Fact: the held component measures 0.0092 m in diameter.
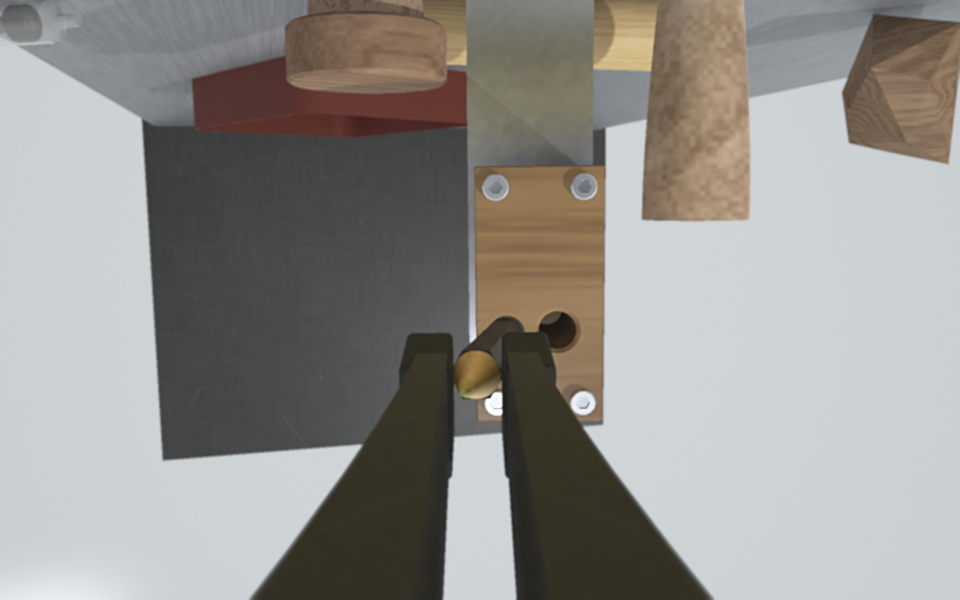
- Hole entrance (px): (557, 330)
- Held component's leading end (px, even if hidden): (507, 333)
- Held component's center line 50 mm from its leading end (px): (487, 359)
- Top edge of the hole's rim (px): (557, 311)
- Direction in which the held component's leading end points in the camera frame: [0.11, -0.06, 0.99]
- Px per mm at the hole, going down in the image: 3.7
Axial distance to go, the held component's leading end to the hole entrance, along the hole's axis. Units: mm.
Can't tell exactly when looking along the axis: about 3 to 26 mm. A side view would help.
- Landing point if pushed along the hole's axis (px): (505, 324)
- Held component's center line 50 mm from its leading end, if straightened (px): (513, 378)
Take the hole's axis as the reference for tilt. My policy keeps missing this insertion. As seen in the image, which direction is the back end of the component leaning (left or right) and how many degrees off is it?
Left, 6 degrees
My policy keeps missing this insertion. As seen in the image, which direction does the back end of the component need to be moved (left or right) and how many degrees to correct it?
Right, 6 degrees
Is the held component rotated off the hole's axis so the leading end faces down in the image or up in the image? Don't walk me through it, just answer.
Down
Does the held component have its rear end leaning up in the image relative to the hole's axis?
Yes
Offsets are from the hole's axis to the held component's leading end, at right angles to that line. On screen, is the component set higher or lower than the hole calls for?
higher
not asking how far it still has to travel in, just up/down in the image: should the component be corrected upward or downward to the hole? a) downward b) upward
a
